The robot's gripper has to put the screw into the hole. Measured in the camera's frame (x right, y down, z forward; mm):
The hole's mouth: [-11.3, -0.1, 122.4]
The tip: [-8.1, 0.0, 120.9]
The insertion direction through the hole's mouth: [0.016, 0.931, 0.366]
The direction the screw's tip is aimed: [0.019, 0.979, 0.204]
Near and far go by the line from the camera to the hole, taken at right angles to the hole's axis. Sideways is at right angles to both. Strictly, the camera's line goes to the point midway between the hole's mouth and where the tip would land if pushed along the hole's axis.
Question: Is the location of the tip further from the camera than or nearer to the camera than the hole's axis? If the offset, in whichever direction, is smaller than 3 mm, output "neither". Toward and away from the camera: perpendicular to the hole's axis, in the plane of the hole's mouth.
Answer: neither

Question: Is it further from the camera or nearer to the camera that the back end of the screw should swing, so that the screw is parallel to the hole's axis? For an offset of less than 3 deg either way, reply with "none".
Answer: nearer

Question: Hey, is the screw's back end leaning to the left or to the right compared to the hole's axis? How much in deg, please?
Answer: right, 1 deg

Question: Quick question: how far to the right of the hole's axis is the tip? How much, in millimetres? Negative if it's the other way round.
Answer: 3.1
